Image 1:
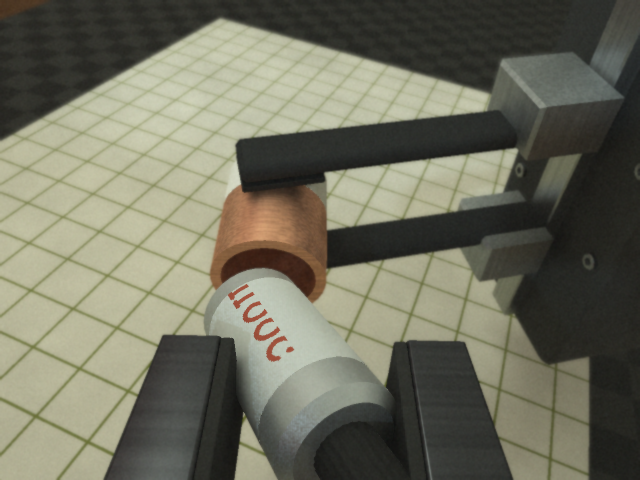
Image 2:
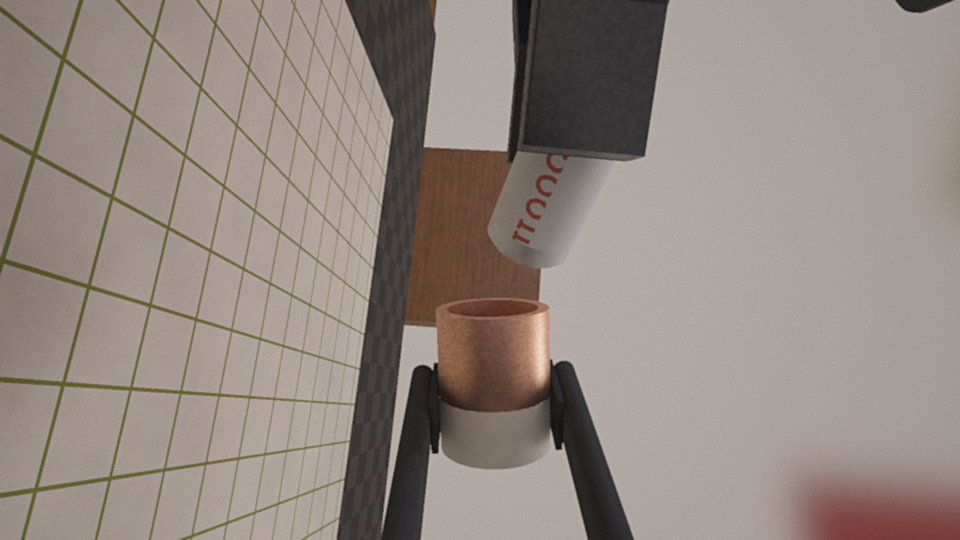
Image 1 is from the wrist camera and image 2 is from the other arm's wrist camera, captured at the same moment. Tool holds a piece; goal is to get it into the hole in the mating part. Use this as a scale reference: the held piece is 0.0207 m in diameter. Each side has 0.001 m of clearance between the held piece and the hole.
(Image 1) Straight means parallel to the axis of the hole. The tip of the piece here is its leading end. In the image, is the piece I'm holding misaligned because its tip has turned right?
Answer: No
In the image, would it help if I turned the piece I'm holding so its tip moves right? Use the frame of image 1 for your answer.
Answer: Yes
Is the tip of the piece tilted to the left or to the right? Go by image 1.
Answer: The tip is tilted to the left.
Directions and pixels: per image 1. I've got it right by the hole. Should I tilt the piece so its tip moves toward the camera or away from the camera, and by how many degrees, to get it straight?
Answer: Tip toward the camera, 25°
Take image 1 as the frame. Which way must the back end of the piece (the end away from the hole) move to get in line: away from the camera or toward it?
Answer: Away from the camera
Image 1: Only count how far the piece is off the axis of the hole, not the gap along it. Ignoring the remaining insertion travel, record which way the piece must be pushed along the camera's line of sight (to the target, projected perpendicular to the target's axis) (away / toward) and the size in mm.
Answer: Away, 8.0 mm
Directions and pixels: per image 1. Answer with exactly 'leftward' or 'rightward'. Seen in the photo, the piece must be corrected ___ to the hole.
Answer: rightward
